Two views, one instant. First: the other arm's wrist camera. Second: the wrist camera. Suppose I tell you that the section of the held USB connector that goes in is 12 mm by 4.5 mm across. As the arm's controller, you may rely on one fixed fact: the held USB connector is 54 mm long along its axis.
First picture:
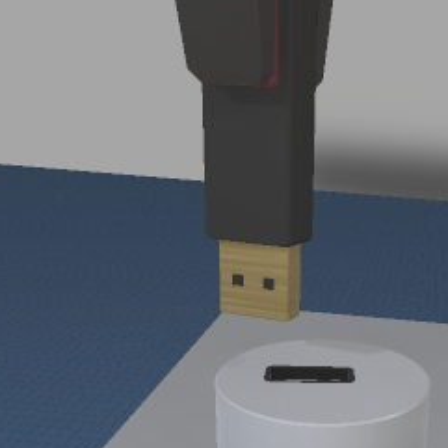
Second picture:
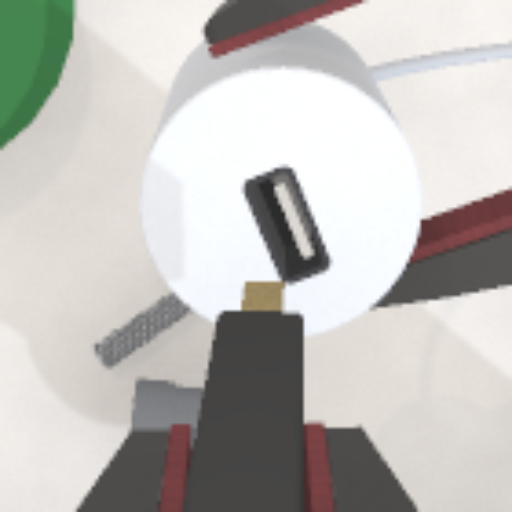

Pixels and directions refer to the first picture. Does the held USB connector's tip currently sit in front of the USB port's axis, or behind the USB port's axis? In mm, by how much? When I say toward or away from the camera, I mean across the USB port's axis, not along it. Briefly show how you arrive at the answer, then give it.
The first picture: tip at [260, 314], USB port at [310, 374]
The second picture: tip at [264, 329], USB port at [287, 226]
Let g be the gap along the axis, d the offset away from the first picture's camera, and s the offset to the right in the first picture
s ≈ -7.9 mm
In the first picture it looks 9.6 mm out along the axis: 0.92 g + 0.39 d + 0.02 s = 9.6
In the second picture it looks -3.7 mm across the axis (right is positive): -0.94 d - 0.35 s = -3.7
Solving: g = 7.7 mm, d = 6.9 mm
Answer: behind, 6.9 mm
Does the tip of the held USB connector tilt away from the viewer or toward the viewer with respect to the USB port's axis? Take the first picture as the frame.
toward
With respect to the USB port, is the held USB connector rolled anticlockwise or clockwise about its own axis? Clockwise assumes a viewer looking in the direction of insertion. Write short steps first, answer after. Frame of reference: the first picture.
Across its tip, its midline runs from [227, 309] to [294, 318]
Matched to the USB port, that would run from [222, 312] to [297, 315]
So it's rolled about 22° clockwise
Answer: clockwise
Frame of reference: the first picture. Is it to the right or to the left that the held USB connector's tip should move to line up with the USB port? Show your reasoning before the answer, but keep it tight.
Tip at [260, 314], USB port at [310, 374]
Gap along the axis ≈ 7.7 mm
Pushed straight in, it lands at [260, 358]
Its miss has a component of 49.5 px to the left
Scale that way ≈ 6.28 px/mm
Offset = 49.5 / 6.28 = 7.9 mm
Answer: right
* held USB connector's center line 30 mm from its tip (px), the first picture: [259, 117]
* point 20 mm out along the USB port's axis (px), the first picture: [312, 249]
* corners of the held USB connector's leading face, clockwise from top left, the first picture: [219, 312], [234, 306], [300, 315], [287, 322]
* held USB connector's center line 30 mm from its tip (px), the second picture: [253, 454]
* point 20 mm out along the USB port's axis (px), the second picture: [292, 281]
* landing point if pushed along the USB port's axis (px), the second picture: [263, 306]
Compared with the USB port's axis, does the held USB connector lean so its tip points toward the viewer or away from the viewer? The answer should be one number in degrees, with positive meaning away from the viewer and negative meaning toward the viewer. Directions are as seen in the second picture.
-1
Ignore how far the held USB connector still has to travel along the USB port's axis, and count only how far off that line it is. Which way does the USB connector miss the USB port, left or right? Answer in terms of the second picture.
left
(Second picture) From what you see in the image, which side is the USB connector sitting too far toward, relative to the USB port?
The left
